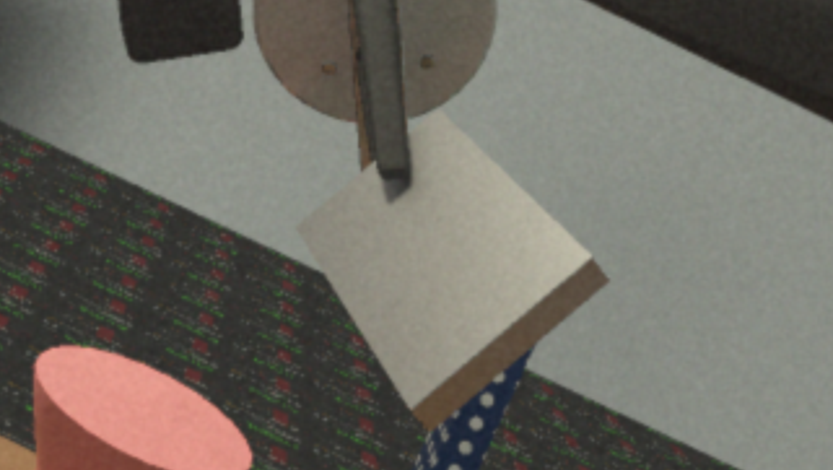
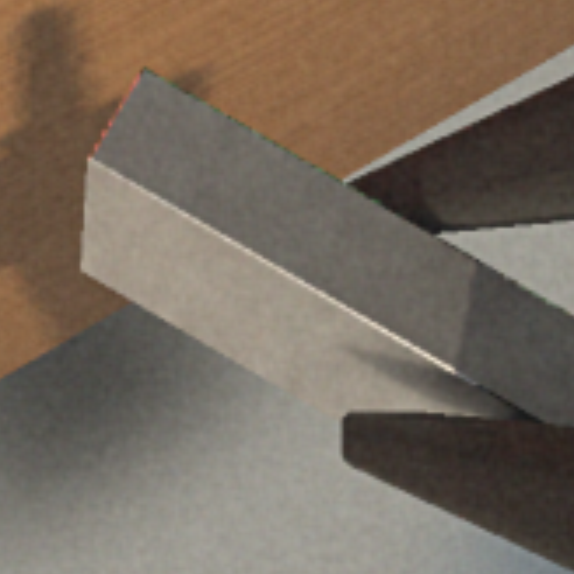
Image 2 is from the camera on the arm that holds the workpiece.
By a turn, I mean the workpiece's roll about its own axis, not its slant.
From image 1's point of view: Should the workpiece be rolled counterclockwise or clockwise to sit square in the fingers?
Clockwise
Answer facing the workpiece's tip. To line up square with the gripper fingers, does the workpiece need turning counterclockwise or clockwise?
Clockwise
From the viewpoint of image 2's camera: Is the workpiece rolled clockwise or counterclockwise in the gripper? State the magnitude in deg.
31 degrees clockwise
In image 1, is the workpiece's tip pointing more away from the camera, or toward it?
Toward
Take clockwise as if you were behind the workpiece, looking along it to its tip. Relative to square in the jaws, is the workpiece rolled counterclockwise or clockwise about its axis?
Clockwise
